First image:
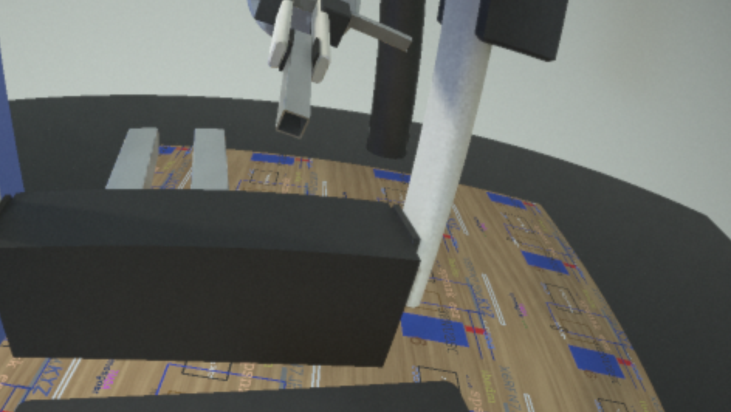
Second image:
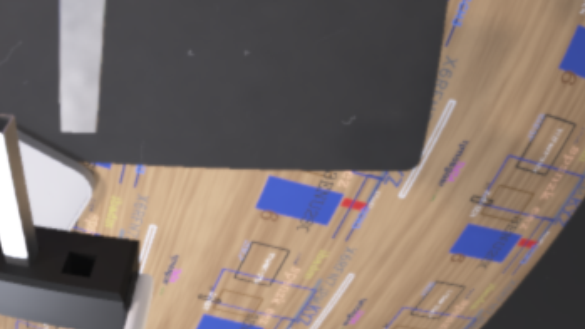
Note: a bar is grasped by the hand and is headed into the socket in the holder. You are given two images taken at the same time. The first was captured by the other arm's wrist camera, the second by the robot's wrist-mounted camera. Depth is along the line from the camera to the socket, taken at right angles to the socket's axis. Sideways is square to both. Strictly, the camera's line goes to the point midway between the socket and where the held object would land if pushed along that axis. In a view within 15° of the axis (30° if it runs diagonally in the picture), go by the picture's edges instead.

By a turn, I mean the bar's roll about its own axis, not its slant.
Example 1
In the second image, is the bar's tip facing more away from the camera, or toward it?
away
